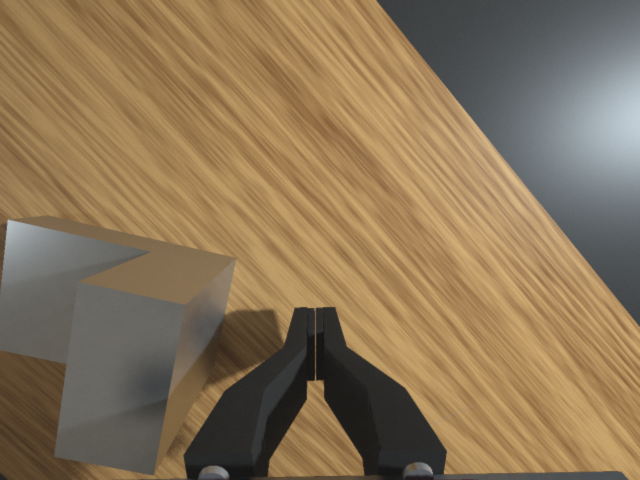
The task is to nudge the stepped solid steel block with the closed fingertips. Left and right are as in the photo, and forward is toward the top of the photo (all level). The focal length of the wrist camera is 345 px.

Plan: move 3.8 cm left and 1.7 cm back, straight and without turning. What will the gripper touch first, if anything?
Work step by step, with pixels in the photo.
Path of the gripper's tip: (315, 330) to (209, 375)
Height above the table: 1.5 cm to 1.5 cm
After 2.1 cm, a finger hits the stepped solid steel block at (163, 413).
Answer: The stepped solid steel block

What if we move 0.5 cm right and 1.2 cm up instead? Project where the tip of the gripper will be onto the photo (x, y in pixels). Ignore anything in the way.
(331, 346)

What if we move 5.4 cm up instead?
(315, 443)

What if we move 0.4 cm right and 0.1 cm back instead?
(325, 333)
